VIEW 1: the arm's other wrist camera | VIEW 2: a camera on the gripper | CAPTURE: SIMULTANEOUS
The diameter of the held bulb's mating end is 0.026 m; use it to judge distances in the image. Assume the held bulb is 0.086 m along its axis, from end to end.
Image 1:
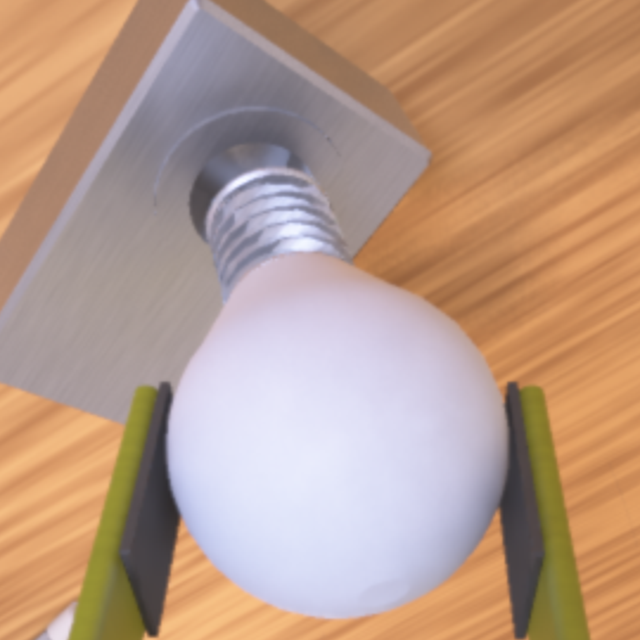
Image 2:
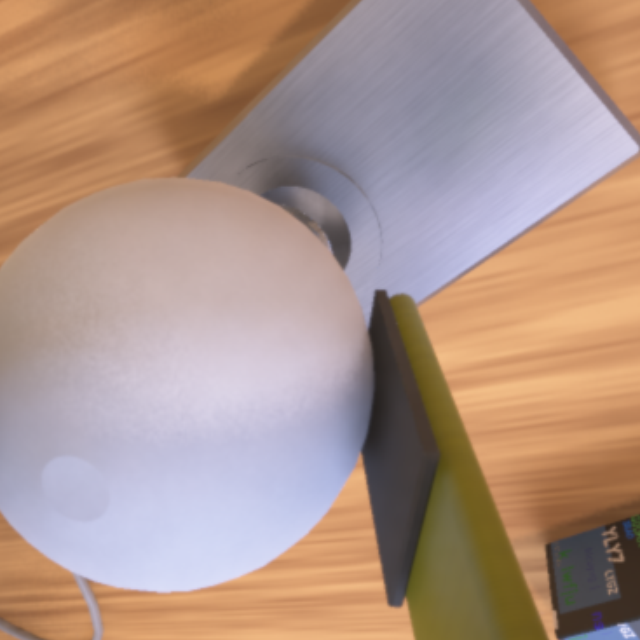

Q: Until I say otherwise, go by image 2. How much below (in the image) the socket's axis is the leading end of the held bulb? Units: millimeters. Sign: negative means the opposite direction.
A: 1
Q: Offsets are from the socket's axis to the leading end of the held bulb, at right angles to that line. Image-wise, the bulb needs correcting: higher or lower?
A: Higher
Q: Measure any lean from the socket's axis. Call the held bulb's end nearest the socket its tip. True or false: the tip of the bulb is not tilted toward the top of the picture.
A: True
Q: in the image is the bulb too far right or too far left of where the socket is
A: too far left
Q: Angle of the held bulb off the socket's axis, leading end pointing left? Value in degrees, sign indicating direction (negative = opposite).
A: 0.8
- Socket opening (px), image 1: (254, 203)
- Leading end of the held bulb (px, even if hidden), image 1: (268, 217)
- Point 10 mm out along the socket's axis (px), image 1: (262, 229)
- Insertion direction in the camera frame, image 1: [-0.25, -0.68, 0.69]
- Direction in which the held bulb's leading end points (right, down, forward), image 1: [-0.25, -0.77, 0.58]
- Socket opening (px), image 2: (294, 241)
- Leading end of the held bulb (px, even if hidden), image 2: (278, 258)
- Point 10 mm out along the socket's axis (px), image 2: (283, 259)
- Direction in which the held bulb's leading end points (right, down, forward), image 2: [0.24, -0.27, 0.93]
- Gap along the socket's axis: 8 mm
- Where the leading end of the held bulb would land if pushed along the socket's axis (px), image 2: (286, 244)
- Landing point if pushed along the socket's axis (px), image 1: (261, 197)
